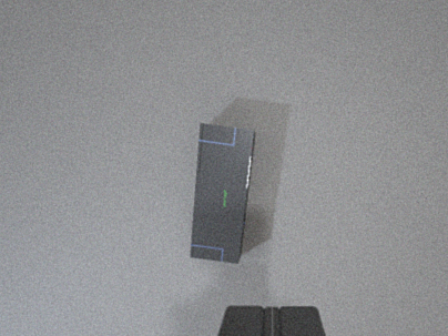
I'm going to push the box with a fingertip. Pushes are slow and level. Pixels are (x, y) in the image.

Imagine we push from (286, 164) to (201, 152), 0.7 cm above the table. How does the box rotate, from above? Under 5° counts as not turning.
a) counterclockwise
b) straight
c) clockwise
a

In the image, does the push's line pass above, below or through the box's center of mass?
Above it

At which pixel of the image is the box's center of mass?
(222, 195)

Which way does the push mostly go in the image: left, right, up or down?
left
